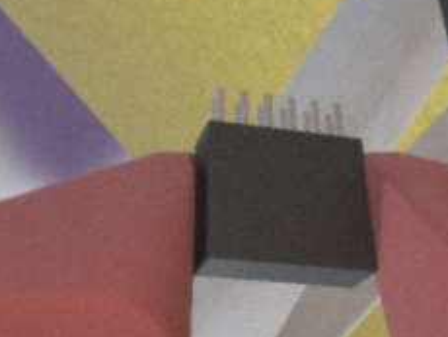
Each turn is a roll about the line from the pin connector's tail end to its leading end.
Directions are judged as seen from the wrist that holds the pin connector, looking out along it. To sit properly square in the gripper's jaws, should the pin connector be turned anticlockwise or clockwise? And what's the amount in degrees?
14° anticlockwise
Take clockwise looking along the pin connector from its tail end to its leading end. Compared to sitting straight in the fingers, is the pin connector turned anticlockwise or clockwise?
Clockwise
